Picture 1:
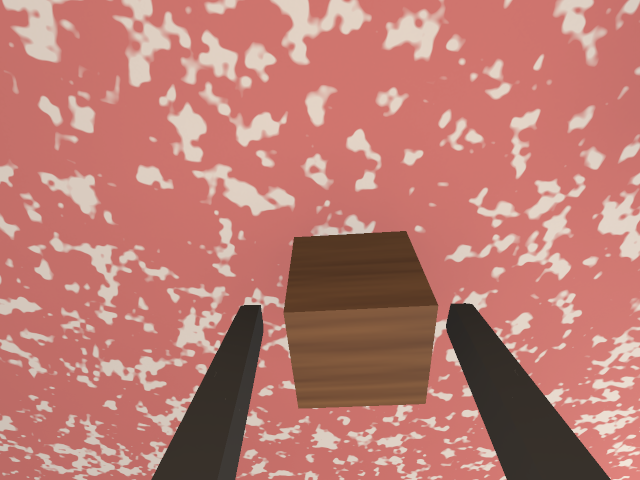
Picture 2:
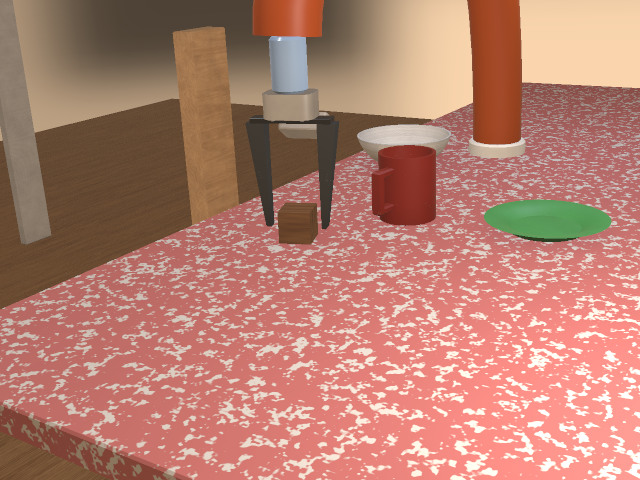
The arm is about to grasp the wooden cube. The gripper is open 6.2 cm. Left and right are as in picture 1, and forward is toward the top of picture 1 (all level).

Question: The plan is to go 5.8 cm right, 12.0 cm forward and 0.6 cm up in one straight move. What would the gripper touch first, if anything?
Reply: The wooden cube
